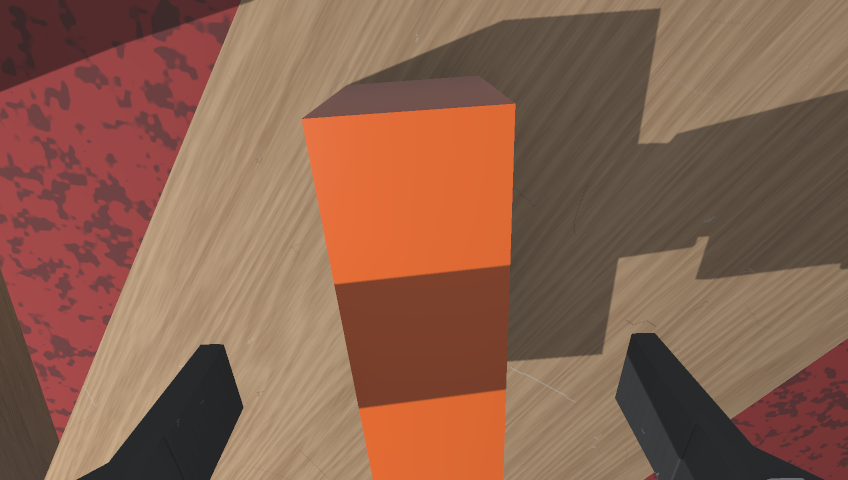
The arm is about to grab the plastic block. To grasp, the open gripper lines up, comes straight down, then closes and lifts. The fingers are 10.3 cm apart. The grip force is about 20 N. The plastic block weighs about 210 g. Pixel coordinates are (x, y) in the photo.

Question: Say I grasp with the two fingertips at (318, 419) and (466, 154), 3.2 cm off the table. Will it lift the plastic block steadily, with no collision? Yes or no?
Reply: No
